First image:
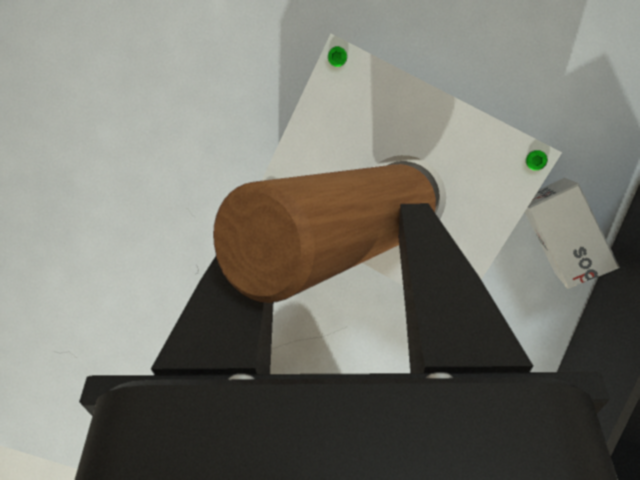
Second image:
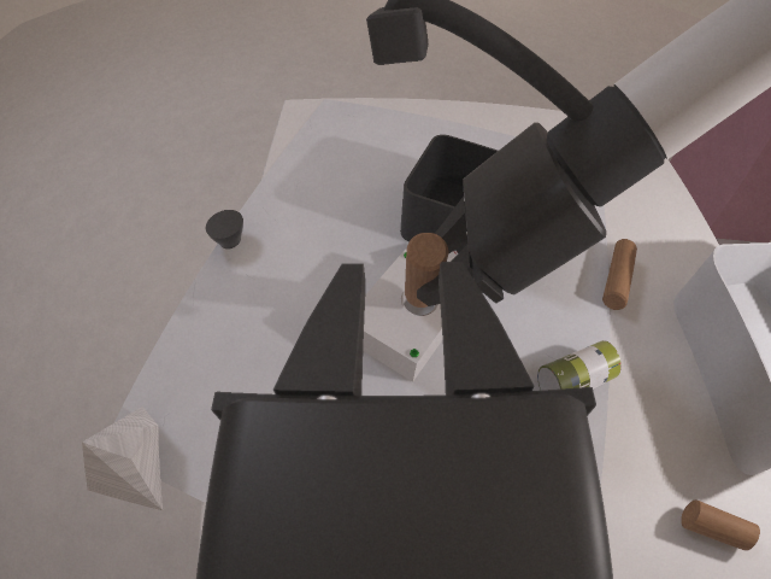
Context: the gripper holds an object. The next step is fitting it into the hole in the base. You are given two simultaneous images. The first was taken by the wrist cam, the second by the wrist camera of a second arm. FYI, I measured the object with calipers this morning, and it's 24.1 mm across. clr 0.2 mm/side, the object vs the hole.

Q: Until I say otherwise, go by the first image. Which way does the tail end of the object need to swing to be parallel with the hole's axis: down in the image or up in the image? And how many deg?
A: Down, 1°

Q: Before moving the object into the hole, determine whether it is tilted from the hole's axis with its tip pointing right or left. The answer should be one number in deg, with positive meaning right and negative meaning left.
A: +17

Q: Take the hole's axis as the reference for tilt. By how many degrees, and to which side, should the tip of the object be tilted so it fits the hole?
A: 17° to the left
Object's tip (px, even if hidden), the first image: [400, 202]
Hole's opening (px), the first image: [402, 198]
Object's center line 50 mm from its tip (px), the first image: [325, 224]
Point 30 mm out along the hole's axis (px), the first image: [395, 211]
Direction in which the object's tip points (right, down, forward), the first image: [0.48, -0.16, 0.86]
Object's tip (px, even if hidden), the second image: [420, 292]
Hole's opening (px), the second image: [419, 299]
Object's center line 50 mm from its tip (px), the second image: [424, 268]
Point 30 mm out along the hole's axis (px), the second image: [423, 276]
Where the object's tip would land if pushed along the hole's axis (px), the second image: [419, 299]
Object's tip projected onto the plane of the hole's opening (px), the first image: [402, 198]
